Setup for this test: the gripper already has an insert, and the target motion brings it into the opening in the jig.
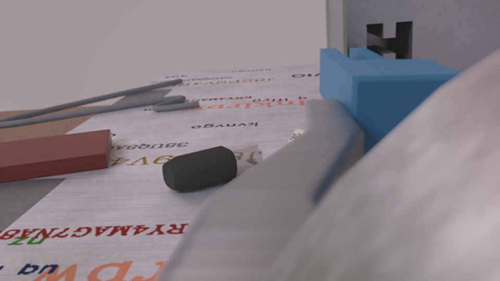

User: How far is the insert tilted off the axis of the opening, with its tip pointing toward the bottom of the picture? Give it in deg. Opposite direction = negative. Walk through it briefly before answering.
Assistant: Tip at x=341, y=69
50 mm back along its center line: x=368, y=95
If it were straight, that would be at x=368, y=95
The difference has a component of 0.0 px toward the top of the picture
At about 3.42 px/mm, that's 0.0 / 3.42 = 0.0 mm
Its tail end leans asin(0.0 / 50) = 0° that way
So: 0
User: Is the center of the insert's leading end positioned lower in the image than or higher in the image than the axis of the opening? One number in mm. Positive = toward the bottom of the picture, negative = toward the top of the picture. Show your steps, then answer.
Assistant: Tip at x=341, y=69, opening at x=389, y=45
Gap along the axis ≈ 3.9 mm
Pushed straight in, it lands at x=339, y=68
Its miss has a component of 22.9 px toward the bottom of the picture
Scale that way ≈ 2.59 px/mm
Offset = 22.9 / 2.59 = 8.8 mm
So: 8.8
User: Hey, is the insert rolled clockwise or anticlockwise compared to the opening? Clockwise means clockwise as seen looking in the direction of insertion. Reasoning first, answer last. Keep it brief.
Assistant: Across its tip, its midline runs from x=340, y=89 to x=342, y=49
Matched to the opening, that would run from x=341, y=89 to x=340, y=49
So it's rolled about 3° clockwise
So: clockwise
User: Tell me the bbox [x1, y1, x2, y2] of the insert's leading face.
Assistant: [321, 49, 362, 89]
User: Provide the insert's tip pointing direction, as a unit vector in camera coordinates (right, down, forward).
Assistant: [0.02, -0.28, 0.96]
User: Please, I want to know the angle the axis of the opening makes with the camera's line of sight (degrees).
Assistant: 15
